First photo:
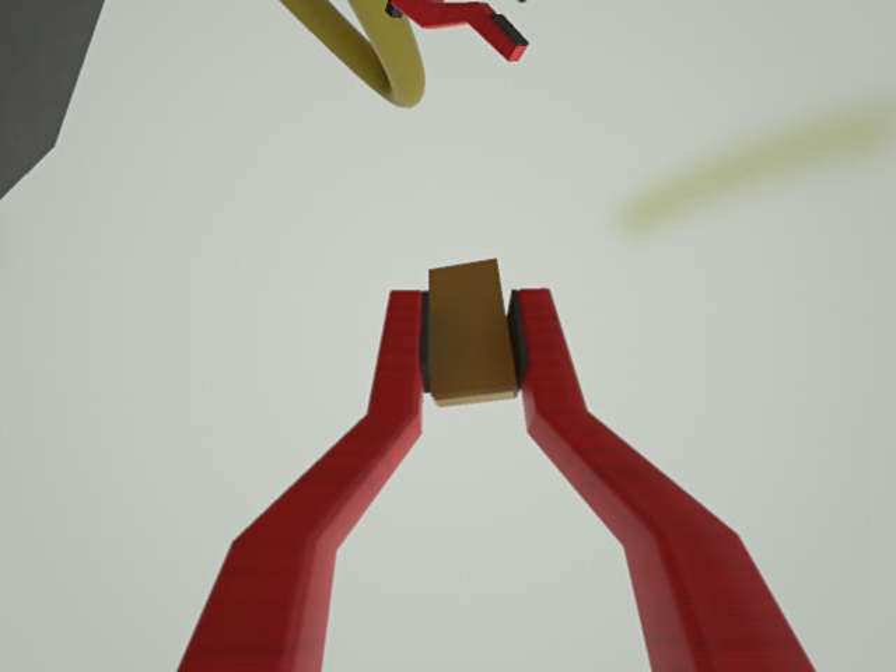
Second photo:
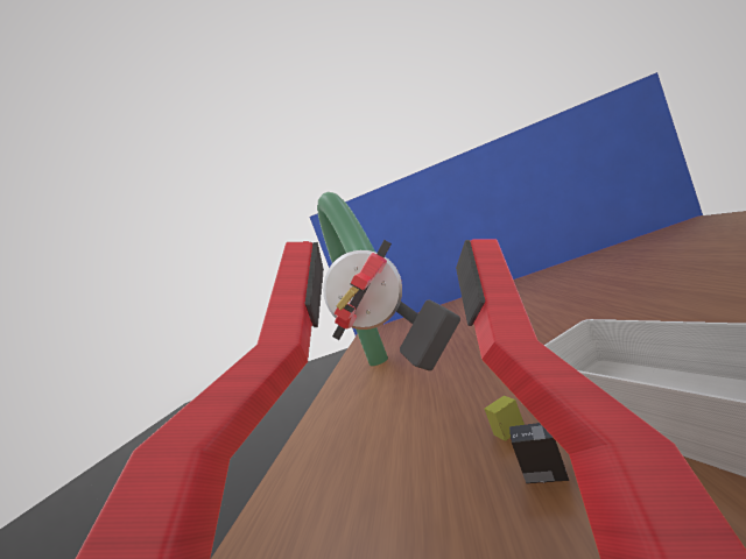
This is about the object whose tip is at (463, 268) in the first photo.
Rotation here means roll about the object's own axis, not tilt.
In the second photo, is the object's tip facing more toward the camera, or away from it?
Toward
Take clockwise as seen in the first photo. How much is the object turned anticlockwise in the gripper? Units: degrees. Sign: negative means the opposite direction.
+10.7
